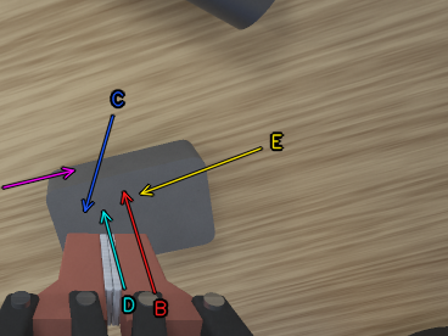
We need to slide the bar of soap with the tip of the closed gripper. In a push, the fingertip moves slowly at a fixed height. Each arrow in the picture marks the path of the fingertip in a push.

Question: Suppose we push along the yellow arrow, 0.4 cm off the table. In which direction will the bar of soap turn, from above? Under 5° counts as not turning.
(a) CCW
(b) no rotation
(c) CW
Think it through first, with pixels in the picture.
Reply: The push goes from (260, 148) to (141, 193).
In the picture, it goes mostly left.
The center of mass is at (129, 206). Projected to the push's height, it's at (127, 199).
The push's line passes through the center of mass.
Pushing left, through the center of mass, slides it with almost no turn.
Answer: b
